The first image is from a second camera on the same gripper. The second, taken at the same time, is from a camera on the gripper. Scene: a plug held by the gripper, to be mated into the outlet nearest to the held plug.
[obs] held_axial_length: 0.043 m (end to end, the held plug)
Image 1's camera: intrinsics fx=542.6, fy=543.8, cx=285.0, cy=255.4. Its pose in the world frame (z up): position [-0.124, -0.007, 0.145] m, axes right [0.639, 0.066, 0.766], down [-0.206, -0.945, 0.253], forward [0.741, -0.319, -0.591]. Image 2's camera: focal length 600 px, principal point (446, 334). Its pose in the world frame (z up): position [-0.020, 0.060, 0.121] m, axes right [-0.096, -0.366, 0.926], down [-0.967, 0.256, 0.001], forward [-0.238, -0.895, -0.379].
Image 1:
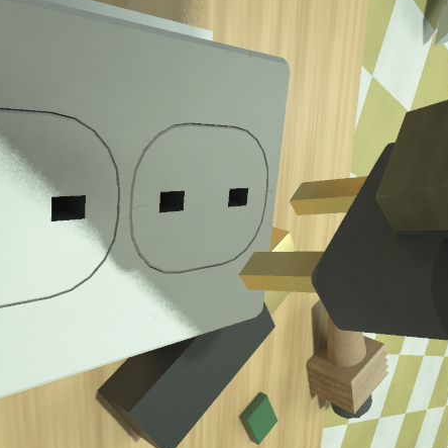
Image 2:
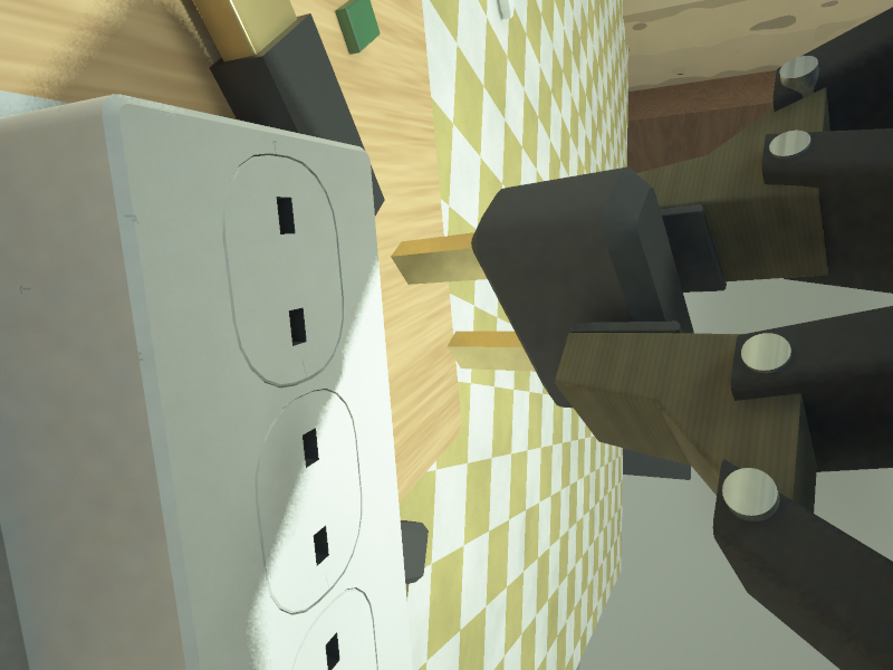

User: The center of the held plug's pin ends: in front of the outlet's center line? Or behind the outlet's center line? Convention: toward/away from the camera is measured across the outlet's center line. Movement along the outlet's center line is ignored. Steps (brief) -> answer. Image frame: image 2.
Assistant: Image 2: tip at (431, 309), outlet at (292, 271)
Image 1: tip at (274, 232), outlet at (207, 199)
Let g be the gap along the axis, d the offset away from image 2's camera, and s the offset downward in image 2
s ≈ 7.9 mm
In image 2 it looks 24.2 mm out along the axis: 0.8 g + 0.59 d - 0.02 s = 24.2
In image 1 it looks 2.8 mm across the axis (down is positive): 0.99 d + 0.16 s = 2.8
Solving: g = 29.3 mm, d = 1.6 mm
Answer: behind

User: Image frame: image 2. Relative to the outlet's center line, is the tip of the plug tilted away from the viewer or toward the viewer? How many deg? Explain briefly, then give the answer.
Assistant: If it were straight, the plug would be seen about 66° from end-on
It's seen about 52° from end-on
Its tail end leans 66 - 52 = 14° toward the viewer, so its tip points away from the viewer
Answer: 14 deg away

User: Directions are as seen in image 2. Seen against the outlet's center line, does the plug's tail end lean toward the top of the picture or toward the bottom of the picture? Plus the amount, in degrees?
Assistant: 1 deg up

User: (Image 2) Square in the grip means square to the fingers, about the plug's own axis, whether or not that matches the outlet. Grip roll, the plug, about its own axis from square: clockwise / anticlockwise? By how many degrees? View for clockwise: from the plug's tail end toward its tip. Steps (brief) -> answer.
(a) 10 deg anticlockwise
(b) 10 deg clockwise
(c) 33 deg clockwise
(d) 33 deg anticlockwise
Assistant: Across its tip, its midline runs from (393, 249) to (462, 360)
Square in the fingers, that would run from (387, 259) to (467, 350)
So it's rolled about 10° clockwise
Answer: b

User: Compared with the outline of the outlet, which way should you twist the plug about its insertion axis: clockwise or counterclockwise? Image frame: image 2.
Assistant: Twist it clockwise.

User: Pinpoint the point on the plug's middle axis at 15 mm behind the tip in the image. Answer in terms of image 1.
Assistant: (337, 230)

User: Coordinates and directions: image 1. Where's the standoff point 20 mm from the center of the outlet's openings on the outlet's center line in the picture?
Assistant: (267, 216)

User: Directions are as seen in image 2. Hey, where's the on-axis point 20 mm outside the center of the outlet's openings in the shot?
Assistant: (381, 267)

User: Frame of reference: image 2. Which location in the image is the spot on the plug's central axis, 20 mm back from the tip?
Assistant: (526, 306)

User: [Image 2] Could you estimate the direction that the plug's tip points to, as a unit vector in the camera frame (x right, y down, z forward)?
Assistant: [-0.80, 0.00, 0.60]

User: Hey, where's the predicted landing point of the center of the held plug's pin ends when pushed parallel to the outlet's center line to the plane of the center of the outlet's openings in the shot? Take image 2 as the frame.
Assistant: (299, 311)

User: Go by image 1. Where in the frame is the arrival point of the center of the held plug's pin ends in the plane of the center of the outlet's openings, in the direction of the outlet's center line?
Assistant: (181, 204)

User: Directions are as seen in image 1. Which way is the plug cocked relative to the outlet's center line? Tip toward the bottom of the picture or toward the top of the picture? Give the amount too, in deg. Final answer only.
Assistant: 15 deg down

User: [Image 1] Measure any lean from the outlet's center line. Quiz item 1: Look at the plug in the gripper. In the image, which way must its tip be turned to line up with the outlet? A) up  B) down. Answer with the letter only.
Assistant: A
